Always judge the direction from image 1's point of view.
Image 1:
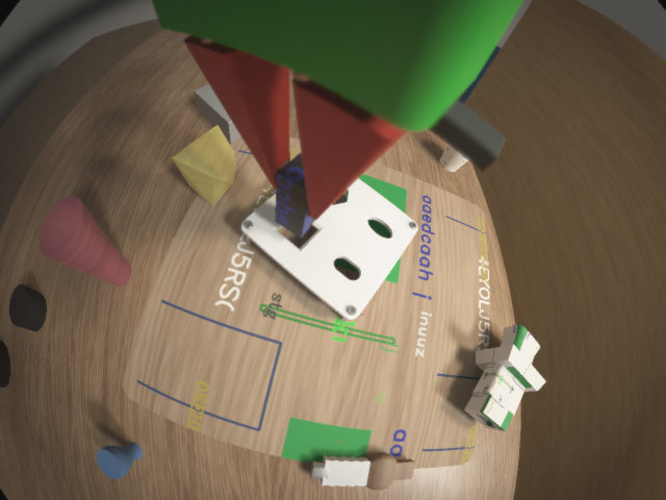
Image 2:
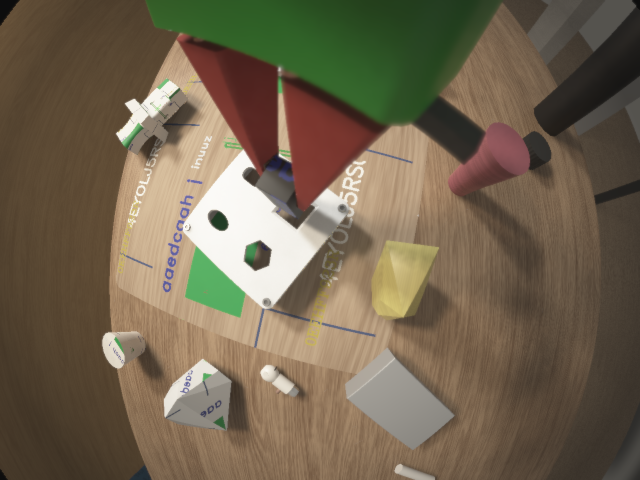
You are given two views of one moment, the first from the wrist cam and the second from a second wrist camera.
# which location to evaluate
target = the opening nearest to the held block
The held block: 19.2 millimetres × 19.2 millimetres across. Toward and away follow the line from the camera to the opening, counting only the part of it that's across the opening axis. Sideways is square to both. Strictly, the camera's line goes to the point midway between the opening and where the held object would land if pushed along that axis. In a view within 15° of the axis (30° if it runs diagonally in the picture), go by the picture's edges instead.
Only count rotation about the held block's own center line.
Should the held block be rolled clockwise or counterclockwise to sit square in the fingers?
Clockwise

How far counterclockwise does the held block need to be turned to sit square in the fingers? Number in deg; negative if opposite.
-6.9
